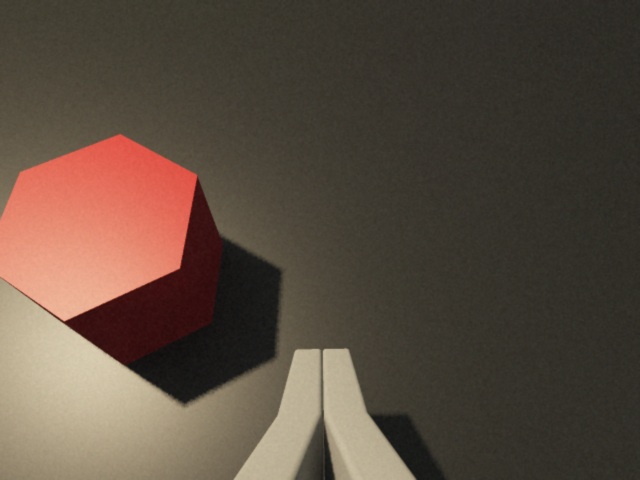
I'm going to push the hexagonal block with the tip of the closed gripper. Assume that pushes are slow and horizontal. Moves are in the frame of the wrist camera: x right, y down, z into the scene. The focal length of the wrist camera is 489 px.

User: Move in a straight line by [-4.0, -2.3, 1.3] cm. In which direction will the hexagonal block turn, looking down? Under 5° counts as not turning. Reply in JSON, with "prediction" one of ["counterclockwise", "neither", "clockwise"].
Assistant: {"prediction": "neither"}
